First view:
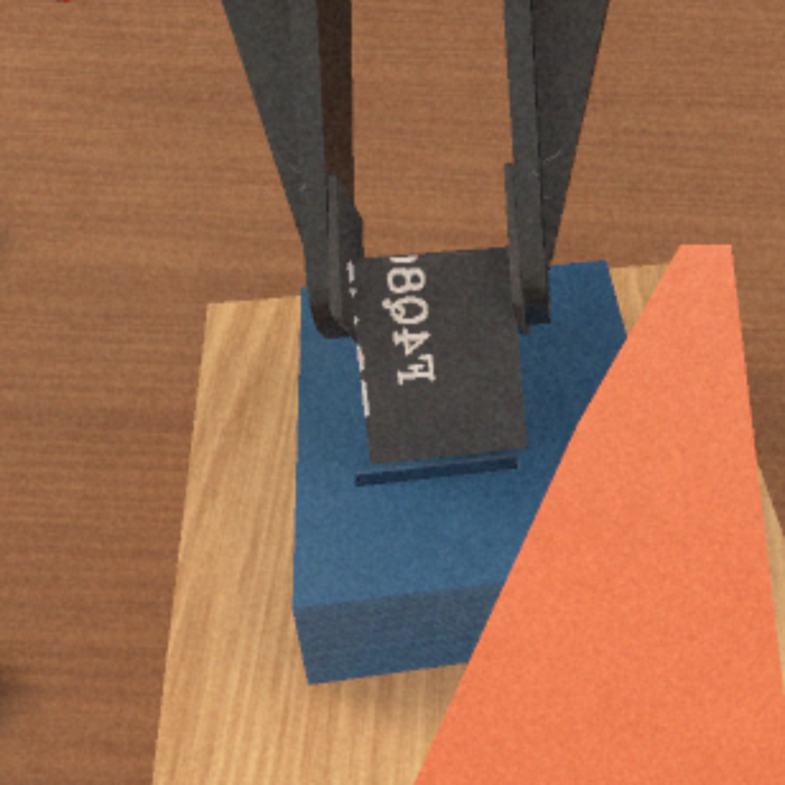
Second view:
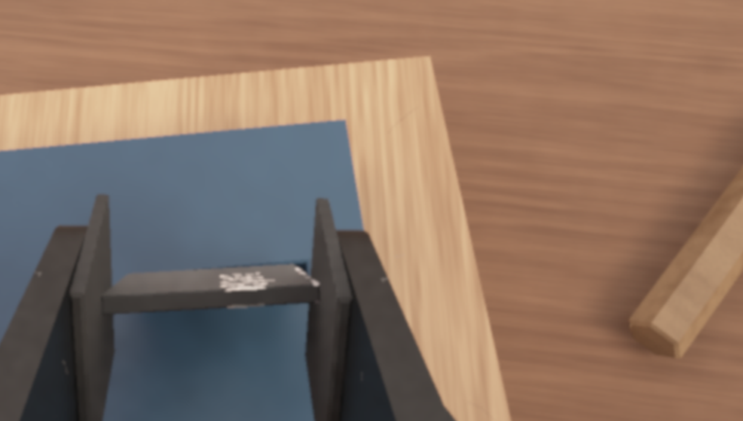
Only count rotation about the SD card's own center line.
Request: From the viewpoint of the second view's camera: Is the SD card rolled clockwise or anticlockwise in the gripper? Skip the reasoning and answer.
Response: anticlockwise
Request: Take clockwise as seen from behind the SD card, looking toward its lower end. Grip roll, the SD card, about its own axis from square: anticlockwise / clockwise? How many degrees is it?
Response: 4° anticlockwise
